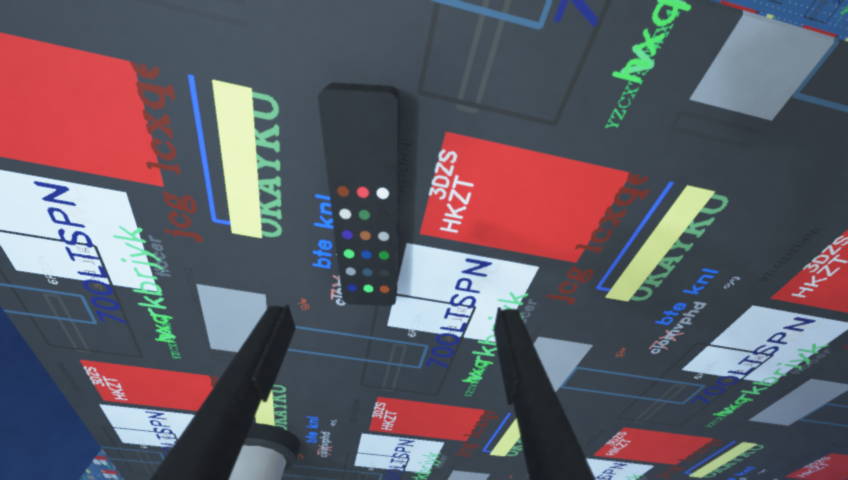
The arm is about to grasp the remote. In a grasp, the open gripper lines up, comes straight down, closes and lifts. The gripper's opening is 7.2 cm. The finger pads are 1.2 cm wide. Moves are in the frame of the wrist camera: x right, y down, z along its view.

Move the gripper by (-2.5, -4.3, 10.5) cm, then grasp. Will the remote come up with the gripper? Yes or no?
Yes

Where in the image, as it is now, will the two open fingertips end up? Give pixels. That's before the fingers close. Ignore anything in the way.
(316, 215) and (425, 216)
